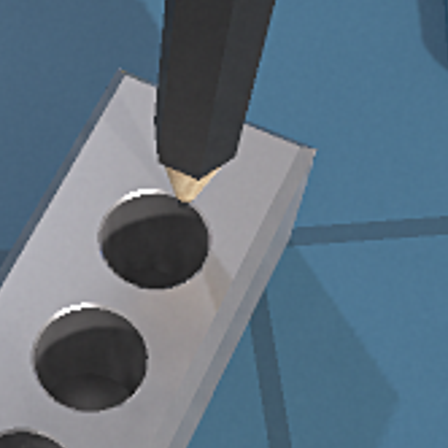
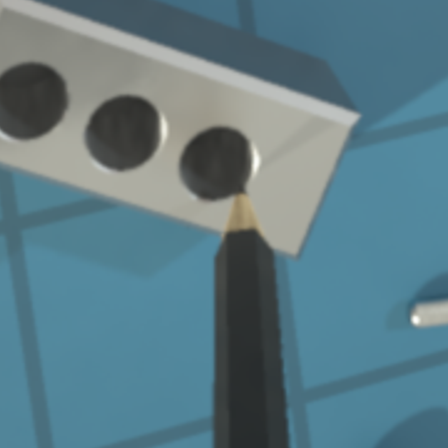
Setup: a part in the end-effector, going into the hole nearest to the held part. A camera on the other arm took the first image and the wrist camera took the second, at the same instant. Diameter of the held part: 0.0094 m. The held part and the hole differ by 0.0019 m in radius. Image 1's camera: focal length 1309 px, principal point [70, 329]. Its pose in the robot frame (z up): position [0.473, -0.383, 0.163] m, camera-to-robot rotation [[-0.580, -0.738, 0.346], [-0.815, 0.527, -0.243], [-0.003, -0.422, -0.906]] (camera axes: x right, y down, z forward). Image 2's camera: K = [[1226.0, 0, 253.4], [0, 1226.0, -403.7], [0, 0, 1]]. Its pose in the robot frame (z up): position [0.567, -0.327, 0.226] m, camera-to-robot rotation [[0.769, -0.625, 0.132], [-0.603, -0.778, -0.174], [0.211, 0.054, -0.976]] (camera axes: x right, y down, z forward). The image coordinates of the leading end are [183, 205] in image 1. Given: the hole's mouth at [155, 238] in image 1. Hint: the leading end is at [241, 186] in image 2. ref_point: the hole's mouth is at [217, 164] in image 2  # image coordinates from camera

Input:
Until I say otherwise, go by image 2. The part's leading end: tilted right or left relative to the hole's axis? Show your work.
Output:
Leading end at [241, 186]
50 mm back along its center line: [249, 387]
If it were straight, that would be at [318, 386]
The difference has a component of 65.3 px left
At about 7.88 px/mm, that's 65.3 / 7.88 = 8.3 mm
Its tail end leans asin(8.3 / 50) = 10° that way, so its leading end points right
So: Right

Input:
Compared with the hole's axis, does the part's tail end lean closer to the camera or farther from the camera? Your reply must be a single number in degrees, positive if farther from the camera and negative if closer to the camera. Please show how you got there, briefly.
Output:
Leading end at [241, 186]
50 mm back along its center line: [249, 387]
If it were straight, that would be at [318, 386]
The difference has a component of 25.6 px closer to the camera
At about 7.05 px/mm, that's 25.6 / 7.05 = 3.6 mm
Its tail end leans asin(3.6 / 50) = 4° that way, so its leading end points farther from the camera
So: -4

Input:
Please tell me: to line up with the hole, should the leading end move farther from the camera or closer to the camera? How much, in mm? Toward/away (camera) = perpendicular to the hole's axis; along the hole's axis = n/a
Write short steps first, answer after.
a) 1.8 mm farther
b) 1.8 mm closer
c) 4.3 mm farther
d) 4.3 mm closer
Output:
Image 2: leading end at [241, 186], hole at [217, 164]
Image 1: leading end at [183, 205], hole at [155, 238]
Let g be the gap along the axis, d the offset away from image 2's camera, and s the offset to the right in image 2
s ≈ 2.4 mm
In image 2 it looks 4.6 mm out along the axis: 0.5 g + 0.87 d - 0.01 s = 4.6
In image 1 it looks 2.9 mm across the axis (right is positive): 0.91 d - 0.41 s = 2.9
Solving: g = 1.8 mm, d = 4.3 mm
So: d
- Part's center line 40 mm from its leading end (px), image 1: [209, 52]
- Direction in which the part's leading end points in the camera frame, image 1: [0.02, 0.25, 0.97]
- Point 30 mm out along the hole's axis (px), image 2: [255, 267]
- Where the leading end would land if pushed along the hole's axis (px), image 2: [238, 180]
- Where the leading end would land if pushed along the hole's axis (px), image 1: [182, 213]

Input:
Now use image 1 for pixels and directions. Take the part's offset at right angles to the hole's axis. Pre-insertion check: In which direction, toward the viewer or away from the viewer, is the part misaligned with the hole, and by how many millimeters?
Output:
Away from the viewer, 4.0 mm
